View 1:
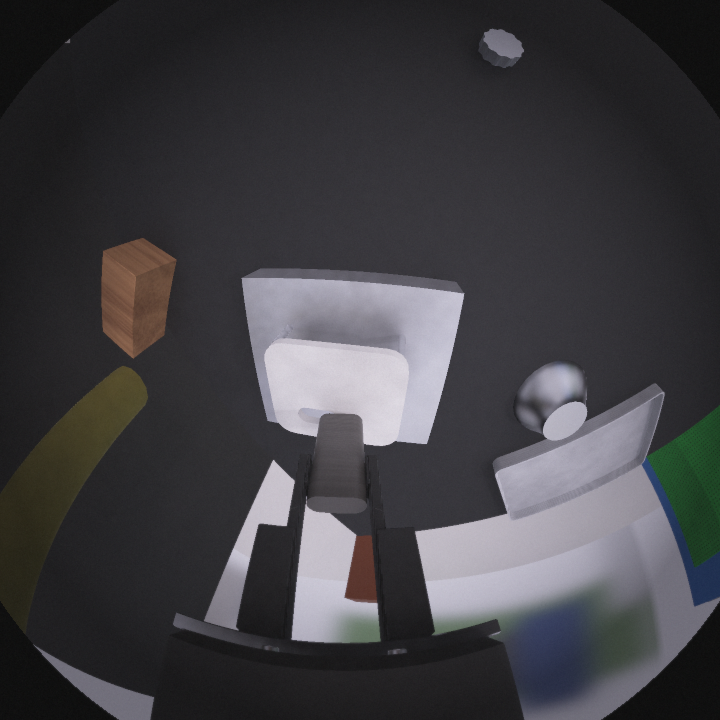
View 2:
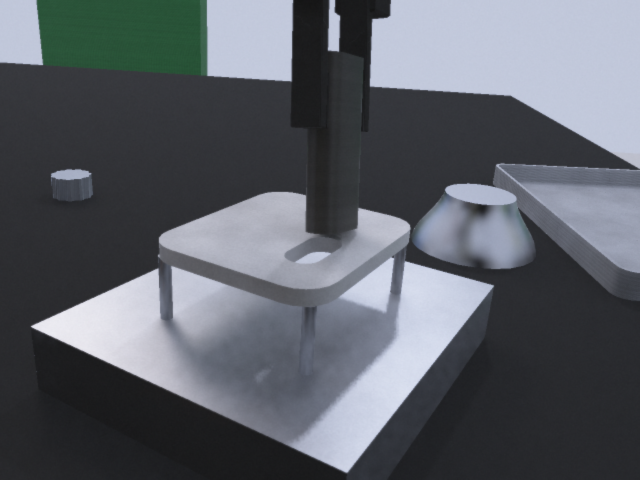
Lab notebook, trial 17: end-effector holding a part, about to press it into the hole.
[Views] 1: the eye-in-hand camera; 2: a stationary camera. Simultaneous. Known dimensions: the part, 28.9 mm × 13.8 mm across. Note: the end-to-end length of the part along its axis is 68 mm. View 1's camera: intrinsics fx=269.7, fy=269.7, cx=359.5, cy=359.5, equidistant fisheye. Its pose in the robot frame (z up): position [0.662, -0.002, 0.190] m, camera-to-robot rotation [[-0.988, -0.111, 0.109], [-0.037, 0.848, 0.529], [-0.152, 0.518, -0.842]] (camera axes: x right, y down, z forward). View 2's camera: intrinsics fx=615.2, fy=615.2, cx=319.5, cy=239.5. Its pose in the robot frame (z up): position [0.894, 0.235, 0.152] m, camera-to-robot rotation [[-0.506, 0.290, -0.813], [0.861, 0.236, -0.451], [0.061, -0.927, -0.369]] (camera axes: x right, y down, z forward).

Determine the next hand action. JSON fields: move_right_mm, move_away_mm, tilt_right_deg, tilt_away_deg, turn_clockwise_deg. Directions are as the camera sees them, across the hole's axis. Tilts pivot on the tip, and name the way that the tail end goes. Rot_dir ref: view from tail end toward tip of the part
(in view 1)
{"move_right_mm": -15.6, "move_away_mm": 6.0, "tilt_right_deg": -7, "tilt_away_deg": 10, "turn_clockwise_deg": 0}
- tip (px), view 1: x=341, y=421
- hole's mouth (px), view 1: x=318, y=417
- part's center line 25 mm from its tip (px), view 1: x=339, y=447
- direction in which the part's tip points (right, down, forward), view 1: [-0.02, -0.41, 0.91]
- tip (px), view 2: x=332, y=229
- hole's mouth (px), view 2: x=313, y=249
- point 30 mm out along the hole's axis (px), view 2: x=318, y=173
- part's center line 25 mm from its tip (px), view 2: x=334, y=167
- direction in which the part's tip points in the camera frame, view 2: [-0.03, 0.99, 0.16]
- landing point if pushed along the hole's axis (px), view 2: x=331, y=236
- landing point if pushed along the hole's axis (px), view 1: x=341, y=419
